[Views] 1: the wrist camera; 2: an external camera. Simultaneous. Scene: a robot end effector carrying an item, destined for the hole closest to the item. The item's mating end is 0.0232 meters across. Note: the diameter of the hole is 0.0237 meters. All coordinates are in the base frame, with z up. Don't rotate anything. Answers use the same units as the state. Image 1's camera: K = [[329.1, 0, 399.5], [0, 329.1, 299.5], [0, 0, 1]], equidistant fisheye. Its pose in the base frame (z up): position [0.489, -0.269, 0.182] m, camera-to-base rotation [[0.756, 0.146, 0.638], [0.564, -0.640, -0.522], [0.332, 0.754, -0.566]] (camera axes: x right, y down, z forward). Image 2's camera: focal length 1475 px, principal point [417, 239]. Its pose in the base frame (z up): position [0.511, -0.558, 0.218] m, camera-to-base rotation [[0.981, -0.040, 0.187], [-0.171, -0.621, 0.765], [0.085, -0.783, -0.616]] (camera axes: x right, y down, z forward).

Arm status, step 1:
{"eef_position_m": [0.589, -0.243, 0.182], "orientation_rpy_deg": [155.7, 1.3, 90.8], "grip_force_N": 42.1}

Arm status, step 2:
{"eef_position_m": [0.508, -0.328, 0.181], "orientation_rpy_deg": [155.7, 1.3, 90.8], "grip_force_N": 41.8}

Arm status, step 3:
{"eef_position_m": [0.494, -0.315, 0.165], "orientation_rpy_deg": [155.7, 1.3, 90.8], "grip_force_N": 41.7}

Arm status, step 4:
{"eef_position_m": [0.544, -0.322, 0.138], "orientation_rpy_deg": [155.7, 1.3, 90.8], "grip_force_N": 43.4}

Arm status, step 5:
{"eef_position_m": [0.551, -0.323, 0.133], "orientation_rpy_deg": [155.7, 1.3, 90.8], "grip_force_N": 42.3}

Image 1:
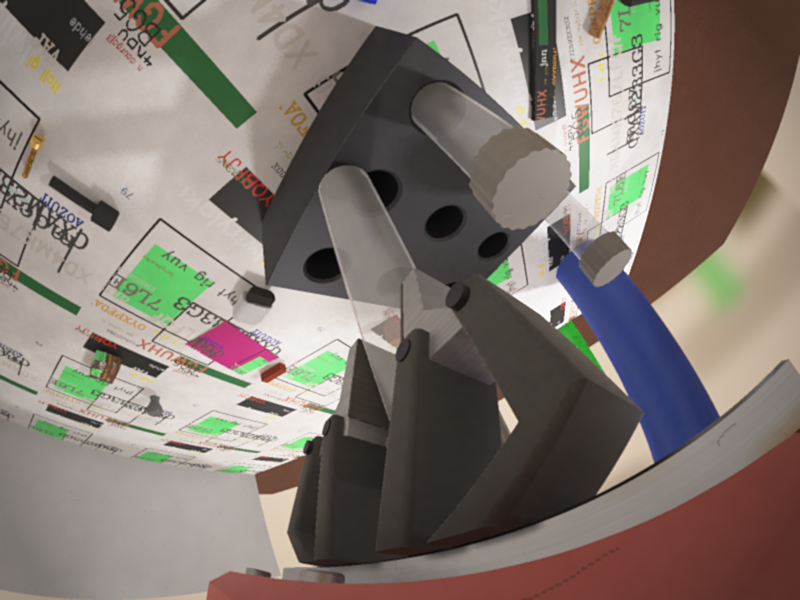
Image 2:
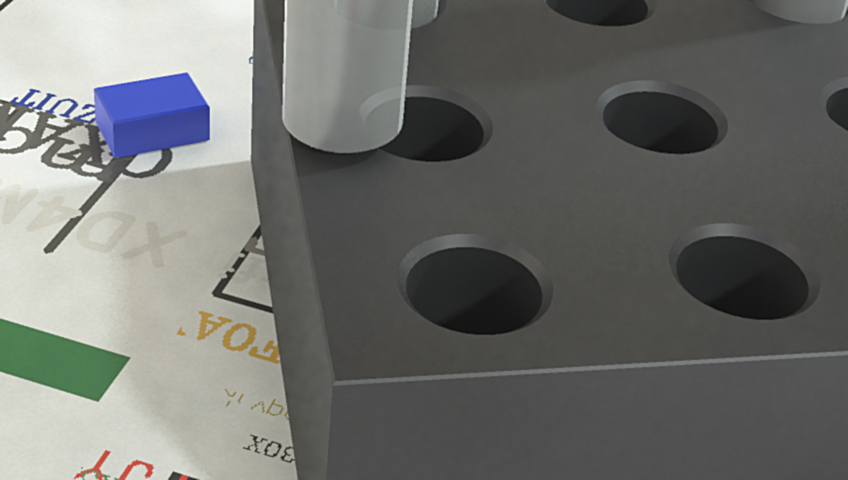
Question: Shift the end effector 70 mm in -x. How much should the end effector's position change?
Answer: [-0.070, 0.000, 0.000]
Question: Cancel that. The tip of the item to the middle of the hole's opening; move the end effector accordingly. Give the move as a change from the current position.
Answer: [0.017, 0.002, -0.002]
